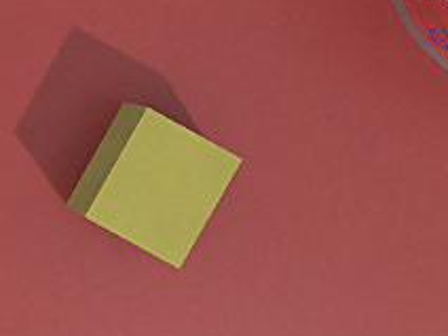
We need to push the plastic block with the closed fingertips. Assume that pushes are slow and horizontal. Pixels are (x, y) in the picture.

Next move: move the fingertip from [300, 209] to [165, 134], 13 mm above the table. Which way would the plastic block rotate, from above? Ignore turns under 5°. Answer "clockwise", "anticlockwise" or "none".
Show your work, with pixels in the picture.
In the picture, it goes mostly left.
The center of mass is at [150, 182]. Projected to the push's height, it's at [156, 185].
The push's line passes above the center of mass.
Pushing left, above the center of mass, turns it counterclockwise.
Answer: anticlockwise
